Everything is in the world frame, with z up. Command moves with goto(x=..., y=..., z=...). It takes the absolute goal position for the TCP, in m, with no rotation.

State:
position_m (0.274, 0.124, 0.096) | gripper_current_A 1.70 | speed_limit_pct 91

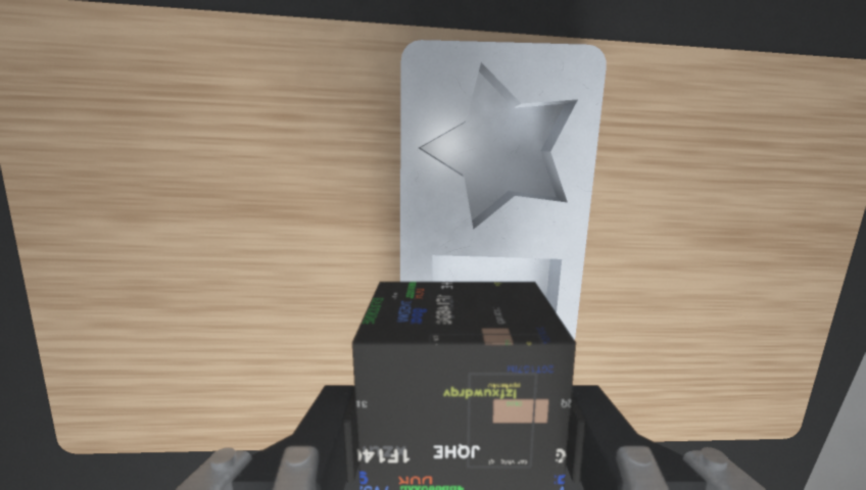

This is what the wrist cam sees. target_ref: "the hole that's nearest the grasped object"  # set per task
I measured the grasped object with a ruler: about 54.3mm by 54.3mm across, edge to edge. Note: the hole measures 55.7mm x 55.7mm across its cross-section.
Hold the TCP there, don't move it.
goto(x=0.274, y=0.124, z=0.096)
